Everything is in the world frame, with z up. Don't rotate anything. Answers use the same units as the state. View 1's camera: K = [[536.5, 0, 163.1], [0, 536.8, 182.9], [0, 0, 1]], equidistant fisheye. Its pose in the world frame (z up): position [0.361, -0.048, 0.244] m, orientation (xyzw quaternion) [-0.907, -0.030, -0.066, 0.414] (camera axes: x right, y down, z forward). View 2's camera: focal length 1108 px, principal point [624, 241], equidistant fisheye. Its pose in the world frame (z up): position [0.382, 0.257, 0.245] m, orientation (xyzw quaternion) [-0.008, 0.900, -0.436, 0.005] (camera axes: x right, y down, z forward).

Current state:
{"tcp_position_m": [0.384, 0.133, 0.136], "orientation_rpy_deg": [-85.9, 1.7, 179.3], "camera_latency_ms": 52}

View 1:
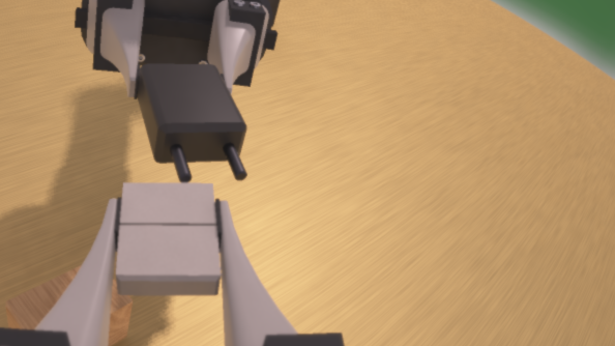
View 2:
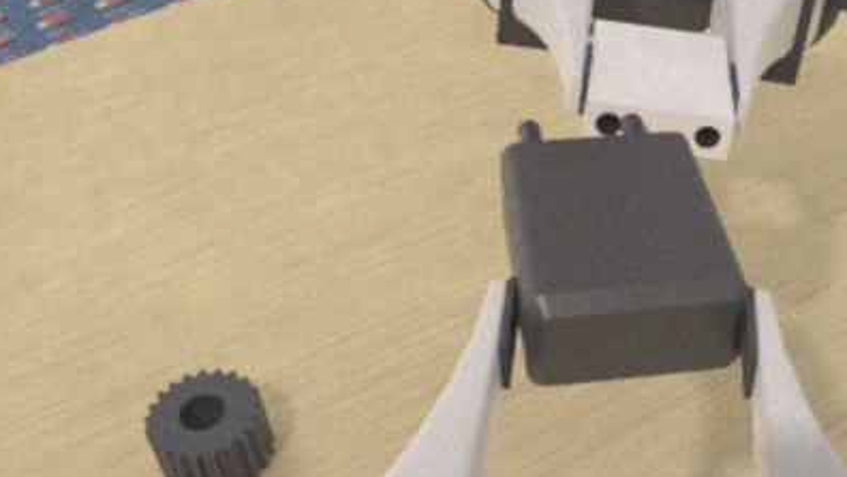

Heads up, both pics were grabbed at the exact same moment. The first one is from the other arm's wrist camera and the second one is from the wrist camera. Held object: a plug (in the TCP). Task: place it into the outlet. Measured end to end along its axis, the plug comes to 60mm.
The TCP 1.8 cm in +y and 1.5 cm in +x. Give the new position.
[0.399, 0.151, 0.136]
